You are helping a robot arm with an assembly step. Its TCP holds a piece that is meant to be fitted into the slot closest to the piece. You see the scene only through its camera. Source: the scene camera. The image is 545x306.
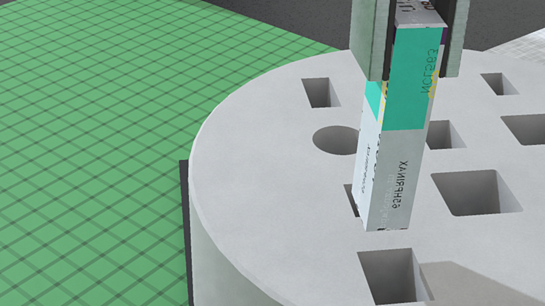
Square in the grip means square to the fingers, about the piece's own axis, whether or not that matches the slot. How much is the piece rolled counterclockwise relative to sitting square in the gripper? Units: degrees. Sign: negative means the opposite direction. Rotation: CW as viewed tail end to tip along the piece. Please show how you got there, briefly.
Across its tip, its midline runs from (360, 212) to (397, 210)
Square in the fingers, that would run from (360, 212) to (397, 210)
So it's rolled about 0°
Answer: 0
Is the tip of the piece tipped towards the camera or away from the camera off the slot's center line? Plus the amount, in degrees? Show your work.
Tip at (378, 211)
50 mm back along its center line: (405, 49)
If it were straight, that would be at (400, 45)
The difference has a component of 3.6 px towards the camera
At about 1.8 px/mm, that's 3.6 / 1.8 = 2.0 mm
Its tail end leans asin(2.0 / 50) = 2° that way, so its tip points away from the camera
Answer: Away, 2 deg
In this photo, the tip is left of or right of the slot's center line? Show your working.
Tip at (378, 211), slot at (394, 275)
Gap along the axis ≈ 14.9 mm
Pushed straight in, it lands at (373, 253)
Its miss has a component of 24.0 px left
Scale that way ≈ 3.63 px/mm
Offset = 24.0 / 3.63 = 6.6 mm
Answer: Left
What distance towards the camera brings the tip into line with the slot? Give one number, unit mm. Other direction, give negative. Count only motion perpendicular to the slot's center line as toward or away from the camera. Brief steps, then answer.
Tip at (378, 211), slot at (394, 275)
Gap along the axis ≈ 14.9 mm
Pushed straight in, it lands at (373, 253)
Its miss has a component of 18.4 px away from the camera
Scale that way ≈ 2.36 px/mm
Offset = 18.4 / 2.36 = 7.8 mm
Answer: 7.8
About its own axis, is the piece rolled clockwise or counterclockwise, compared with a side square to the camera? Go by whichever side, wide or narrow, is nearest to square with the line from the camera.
Counterclockwise
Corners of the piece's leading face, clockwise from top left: (353, 194), (389, 192), (404, 229), (367, 231)
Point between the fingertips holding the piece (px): (401, 62)
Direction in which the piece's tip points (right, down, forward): [-0.04, 0.81, 0.59]
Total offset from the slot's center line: 10.2 mm
